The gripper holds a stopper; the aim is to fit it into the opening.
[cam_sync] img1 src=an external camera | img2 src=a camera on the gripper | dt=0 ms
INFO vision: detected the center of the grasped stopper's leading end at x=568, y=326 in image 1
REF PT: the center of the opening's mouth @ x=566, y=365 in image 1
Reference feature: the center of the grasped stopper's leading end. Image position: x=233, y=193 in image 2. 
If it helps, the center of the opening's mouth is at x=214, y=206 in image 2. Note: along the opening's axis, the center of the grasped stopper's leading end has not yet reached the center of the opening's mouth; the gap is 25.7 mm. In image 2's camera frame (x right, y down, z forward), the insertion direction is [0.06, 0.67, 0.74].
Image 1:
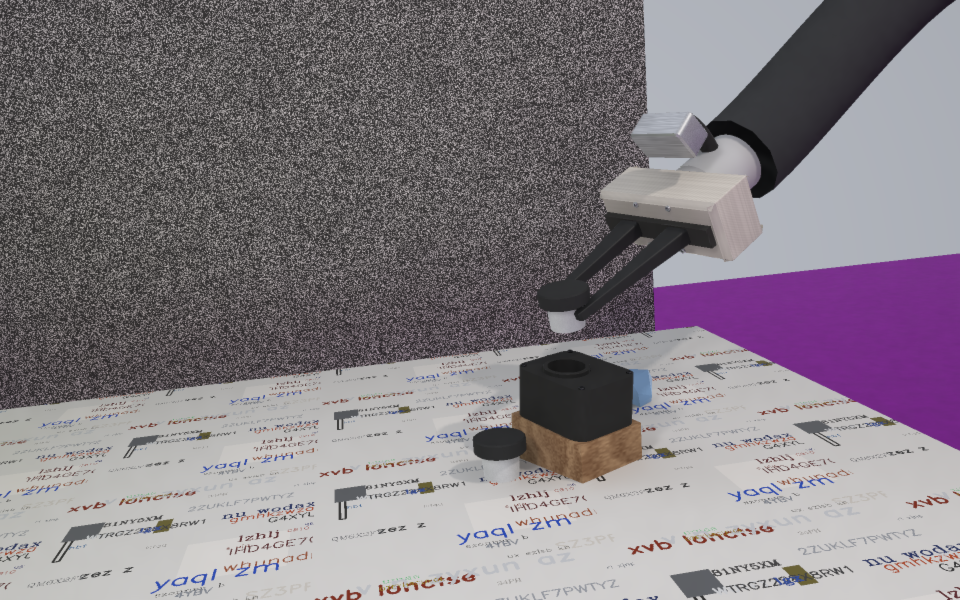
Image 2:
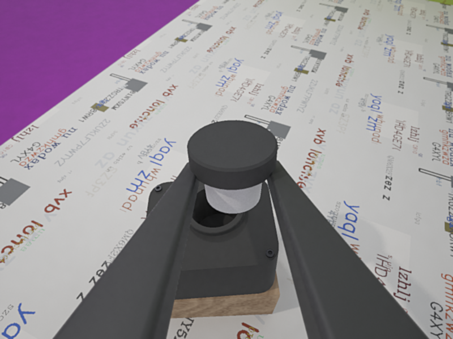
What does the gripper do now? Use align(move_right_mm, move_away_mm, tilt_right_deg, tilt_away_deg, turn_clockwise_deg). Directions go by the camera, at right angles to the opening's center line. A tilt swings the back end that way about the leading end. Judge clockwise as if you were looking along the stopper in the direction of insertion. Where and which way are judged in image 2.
align(-10.5, 12.3, -2, -10, 0)
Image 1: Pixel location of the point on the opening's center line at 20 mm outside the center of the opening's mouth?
x=566, y=340
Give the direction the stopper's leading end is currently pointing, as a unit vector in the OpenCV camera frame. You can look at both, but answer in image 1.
[0.17, 0.92, 0.34]
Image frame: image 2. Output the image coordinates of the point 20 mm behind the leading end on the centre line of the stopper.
x=232, y=160
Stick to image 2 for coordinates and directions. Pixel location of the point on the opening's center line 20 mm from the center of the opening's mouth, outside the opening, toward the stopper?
x=211, y=183
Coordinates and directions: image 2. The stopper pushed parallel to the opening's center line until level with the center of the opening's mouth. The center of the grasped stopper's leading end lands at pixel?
x=235, y=222
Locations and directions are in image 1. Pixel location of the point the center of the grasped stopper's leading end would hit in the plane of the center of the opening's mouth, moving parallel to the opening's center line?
x=567, y=358
